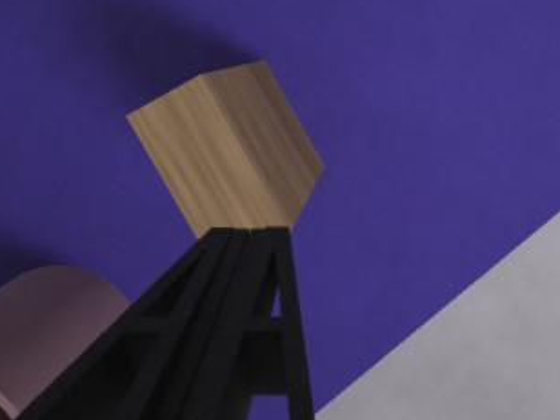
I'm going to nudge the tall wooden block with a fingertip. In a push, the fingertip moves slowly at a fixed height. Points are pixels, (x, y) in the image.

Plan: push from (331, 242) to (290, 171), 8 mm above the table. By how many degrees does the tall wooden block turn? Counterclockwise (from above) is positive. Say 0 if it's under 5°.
0

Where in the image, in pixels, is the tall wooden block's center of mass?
(245, 146)
